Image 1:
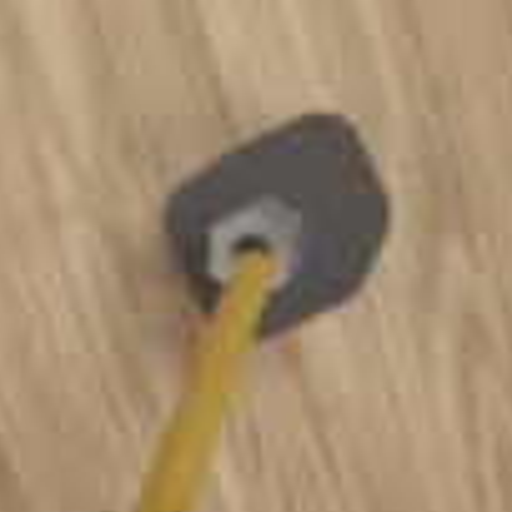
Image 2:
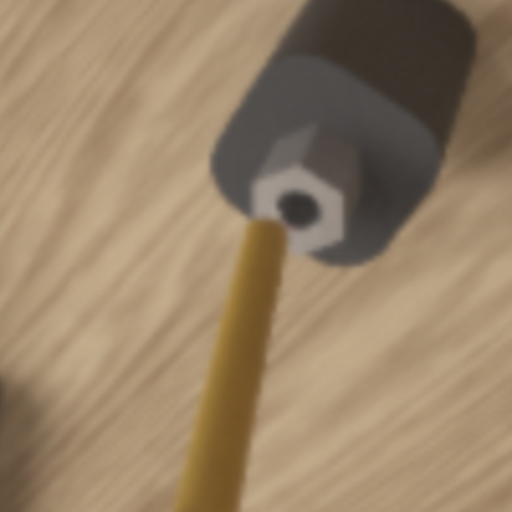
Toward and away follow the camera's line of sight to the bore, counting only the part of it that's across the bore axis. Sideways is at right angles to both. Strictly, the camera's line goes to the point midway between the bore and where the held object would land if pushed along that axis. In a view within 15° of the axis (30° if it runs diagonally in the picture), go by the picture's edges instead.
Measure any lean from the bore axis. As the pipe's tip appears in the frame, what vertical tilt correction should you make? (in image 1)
Tip tilted down
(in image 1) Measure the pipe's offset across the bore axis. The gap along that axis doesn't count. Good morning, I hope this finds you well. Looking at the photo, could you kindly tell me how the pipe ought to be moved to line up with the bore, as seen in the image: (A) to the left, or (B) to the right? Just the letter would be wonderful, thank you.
A
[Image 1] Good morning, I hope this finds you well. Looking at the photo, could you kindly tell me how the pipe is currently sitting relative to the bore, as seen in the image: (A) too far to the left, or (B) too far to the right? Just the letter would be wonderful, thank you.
B
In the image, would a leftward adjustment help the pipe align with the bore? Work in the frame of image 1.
Yes
